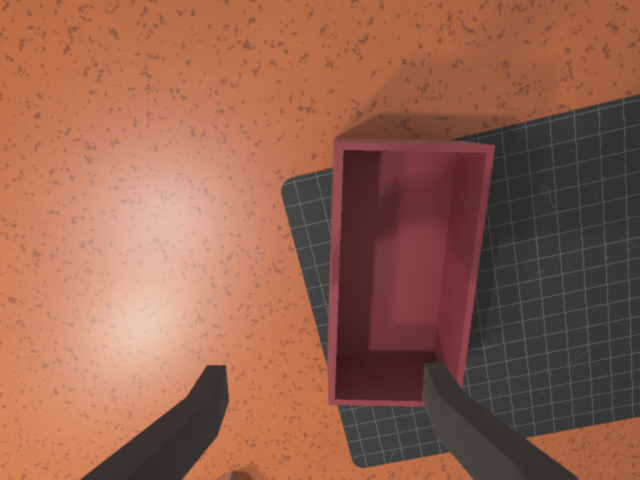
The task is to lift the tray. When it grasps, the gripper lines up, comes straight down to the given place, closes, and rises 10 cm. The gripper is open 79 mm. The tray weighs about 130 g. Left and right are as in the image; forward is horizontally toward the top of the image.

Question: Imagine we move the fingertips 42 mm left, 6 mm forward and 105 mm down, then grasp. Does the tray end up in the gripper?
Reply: No.
